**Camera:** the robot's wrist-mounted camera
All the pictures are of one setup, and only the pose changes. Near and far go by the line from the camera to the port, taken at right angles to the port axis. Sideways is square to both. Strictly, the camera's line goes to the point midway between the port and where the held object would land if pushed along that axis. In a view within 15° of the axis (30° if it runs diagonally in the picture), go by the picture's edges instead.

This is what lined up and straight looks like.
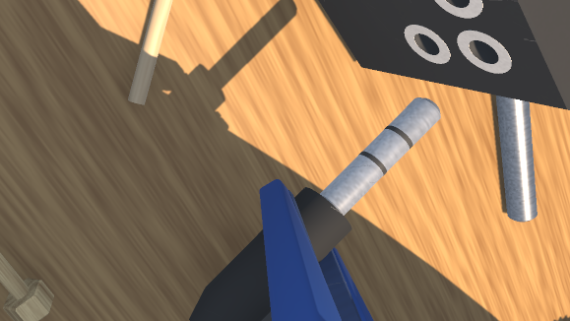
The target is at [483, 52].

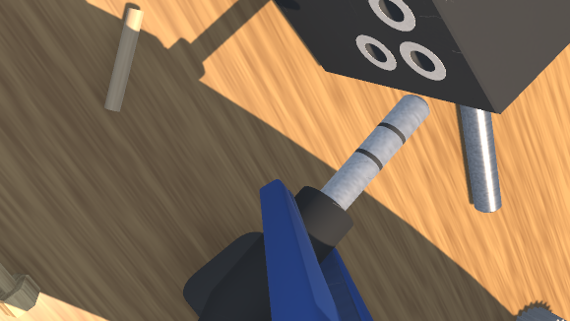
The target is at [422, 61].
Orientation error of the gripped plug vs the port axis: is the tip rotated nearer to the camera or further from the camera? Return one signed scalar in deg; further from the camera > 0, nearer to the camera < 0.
6
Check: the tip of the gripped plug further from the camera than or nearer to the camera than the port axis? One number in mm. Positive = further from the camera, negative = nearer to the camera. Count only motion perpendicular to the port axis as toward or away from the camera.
-7
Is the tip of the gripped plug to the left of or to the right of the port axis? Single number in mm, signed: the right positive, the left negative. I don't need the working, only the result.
6
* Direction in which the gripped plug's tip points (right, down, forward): [0.68, -0.73, 0.11]
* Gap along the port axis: 11 mm

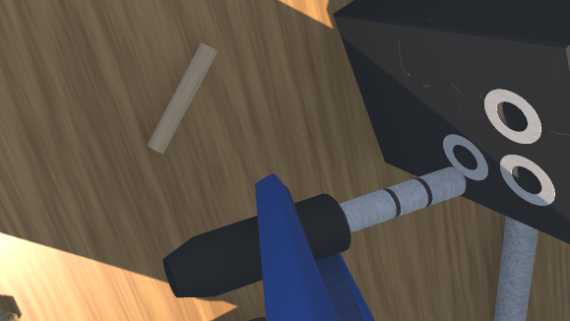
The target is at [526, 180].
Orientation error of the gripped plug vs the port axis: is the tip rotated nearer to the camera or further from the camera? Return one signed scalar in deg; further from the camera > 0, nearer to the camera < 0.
9
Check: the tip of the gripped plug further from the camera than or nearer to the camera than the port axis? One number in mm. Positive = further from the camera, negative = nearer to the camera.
8
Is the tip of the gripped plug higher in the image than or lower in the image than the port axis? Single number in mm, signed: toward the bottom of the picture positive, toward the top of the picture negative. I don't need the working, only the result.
-7
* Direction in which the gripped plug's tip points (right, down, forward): [0.94, -0.29, 0.15]
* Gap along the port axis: 6 mm

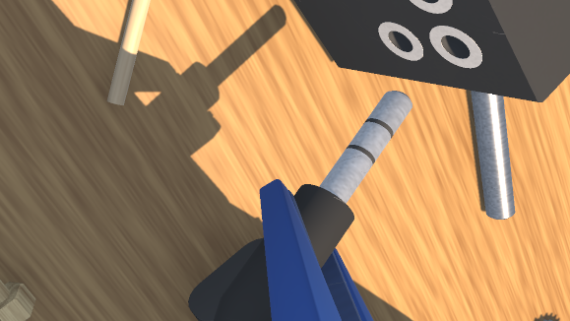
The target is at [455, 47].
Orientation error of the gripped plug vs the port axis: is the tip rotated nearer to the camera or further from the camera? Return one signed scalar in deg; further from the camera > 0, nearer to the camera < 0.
9
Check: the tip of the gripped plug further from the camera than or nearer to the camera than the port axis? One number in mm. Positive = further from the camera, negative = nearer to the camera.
6
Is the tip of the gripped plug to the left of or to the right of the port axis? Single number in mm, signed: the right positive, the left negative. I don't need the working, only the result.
-1
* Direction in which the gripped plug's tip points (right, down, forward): [0.61, -0.75, 0.23]
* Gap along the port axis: 13 mm

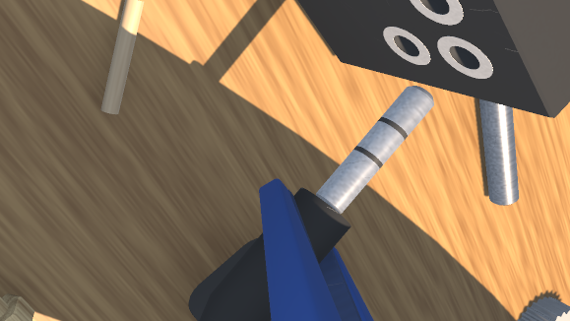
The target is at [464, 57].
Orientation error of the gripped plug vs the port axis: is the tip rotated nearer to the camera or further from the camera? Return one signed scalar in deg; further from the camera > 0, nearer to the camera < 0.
-3
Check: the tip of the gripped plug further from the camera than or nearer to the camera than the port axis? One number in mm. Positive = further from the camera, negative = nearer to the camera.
1
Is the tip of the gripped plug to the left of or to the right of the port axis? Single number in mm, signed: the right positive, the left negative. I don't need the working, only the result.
-1
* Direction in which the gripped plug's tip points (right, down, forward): [0.64, -0.77, -0.05]
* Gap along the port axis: 10 mm

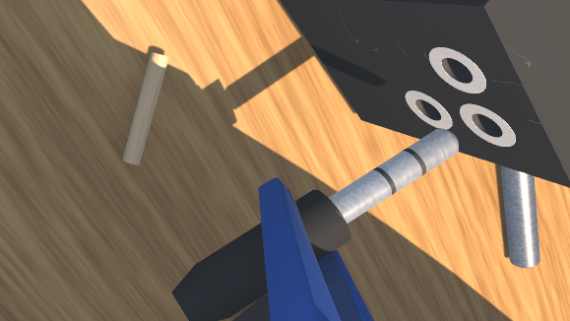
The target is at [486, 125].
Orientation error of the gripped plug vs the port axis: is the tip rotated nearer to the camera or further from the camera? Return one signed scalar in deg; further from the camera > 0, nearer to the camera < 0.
7
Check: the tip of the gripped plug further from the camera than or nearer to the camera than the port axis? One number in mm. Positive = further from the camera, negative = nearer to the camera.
4
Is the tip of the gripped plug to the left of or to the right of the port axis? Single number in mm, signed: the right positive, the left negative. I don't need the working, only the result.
-3
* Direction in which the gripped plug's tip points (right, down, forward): [0.85, -0.52, 0.06]
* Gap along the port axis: 5 mm

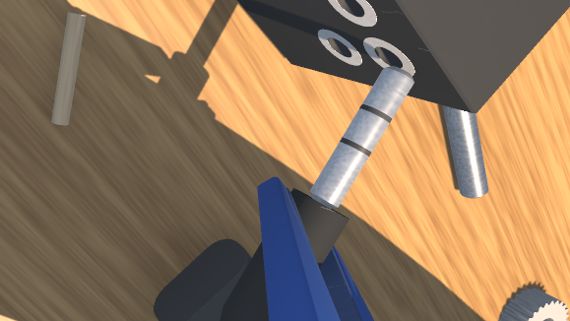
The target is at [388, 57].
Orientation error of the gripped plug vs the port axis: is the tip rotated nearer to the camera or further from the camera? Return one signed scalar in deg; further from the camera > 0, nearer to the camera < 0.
-9
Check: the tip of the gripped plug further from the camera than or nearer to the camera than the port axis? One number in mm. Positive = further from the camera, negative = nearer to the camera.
-3
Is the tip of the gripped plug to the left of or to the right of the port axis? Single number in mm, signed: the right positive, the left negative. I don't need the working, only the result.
4
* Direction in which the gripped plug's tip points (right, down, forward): [0.48, -0.87, -0.13]
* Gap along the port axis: 2 mm

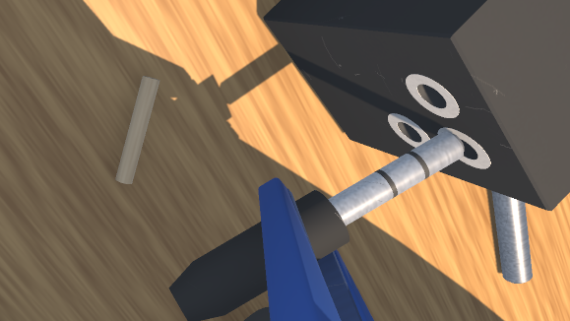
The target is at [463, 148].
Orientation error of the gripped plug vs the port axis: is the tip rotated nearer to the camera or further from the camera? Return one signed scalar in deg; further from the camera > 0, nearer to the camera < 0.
5
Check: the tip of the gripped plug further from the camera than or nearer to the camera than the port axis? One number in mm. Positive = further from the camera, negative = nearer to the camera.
-2
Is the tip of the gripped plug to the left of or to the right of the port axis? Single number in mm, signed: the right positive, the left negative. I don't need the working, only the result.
-2
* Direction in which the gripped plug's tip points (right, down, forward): [0.86, -0.50, 0.02]
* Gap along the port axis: 1 mm
